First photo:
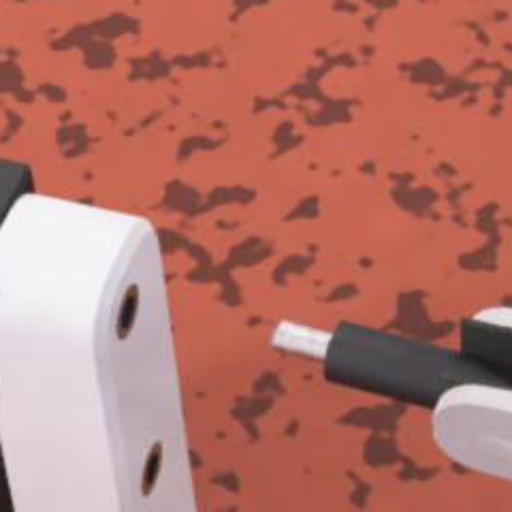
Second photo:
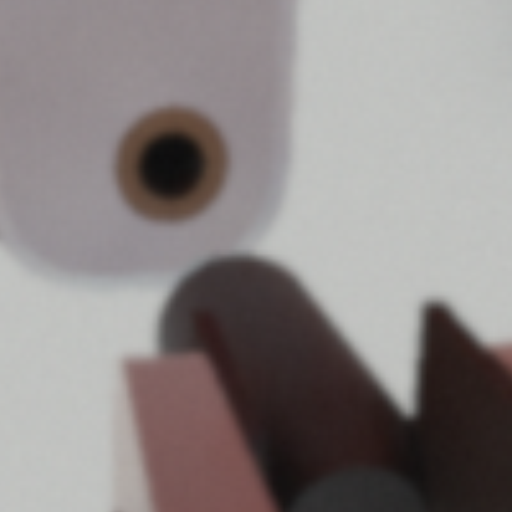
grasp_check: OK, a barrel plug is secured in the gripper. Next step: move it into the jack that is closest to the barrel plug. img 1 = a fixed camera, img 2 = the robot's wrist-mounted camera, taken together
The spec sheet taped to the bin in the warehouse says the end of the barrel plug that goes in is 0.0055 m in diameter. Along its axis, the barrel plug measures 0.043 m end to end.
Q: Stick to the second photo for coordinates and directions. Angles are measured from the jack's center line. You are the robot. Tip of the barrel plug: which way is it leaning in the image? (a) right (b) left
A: b
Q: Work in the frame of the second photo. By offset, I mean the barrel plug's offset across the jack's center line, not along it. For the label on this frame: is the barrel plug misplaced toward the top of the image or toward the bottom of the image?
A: Bottom
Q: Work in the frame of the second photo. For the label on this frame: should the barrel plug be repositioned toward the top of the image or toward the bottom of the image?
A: Top
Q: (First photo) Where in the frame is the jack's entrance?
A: [127, 311]
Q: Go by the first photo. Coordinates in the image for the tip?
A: [275, 334]
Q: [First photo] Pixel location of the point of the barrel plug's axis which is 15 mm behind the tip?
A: [357, 356]
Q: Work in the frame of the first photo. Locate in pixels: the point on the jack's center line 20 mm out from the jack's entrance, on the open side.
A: [235, 336]
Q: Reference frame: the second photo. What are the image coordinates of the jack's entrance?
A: [171, 165]
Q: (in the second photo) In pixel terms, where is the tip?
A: [208, 288]
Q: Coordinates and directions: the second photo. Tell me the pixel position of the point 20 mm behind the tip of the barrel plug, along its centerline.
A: [262, 379]
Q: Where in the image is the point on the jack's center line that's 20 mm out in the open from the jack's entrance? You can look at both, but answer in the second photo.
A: [196, 220]
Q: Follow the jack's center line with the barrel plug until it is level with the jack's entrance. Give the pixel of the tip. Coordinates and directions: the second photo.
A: [171, 202]
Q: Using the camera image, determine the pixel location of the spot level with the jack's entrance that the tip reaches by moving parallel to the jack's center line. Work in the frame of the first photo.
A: [125, 300]
